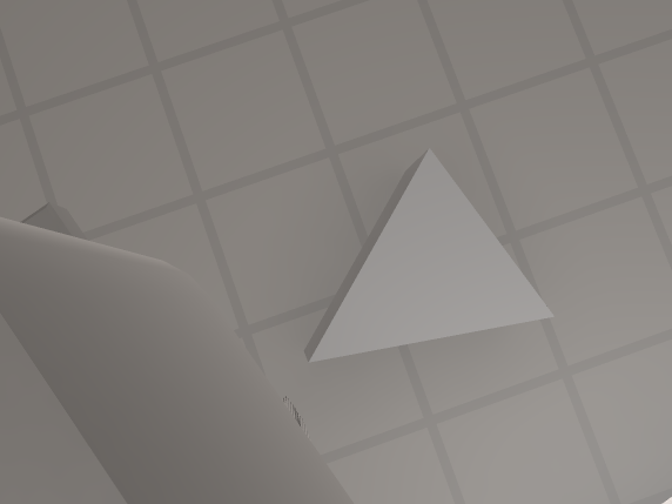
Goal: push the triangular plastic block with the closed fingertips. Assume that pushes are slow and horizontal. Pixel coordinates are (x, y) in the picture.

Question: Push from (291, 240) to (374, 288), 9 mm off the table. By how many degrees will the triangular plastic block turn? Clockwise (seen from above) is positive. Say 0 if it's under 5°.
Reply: -17
